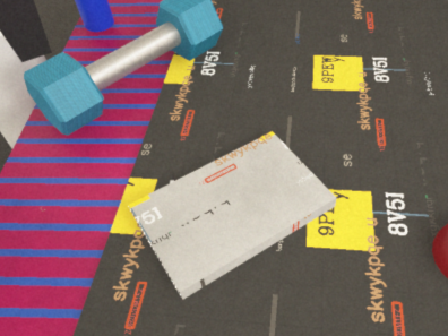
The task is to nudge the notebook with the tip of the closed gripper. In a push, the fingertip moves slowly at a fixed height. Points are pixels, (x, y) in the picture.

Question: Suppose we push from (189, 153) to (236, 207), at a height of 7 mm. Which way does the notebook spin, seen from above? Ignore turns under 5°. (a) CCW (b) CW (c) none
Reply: c
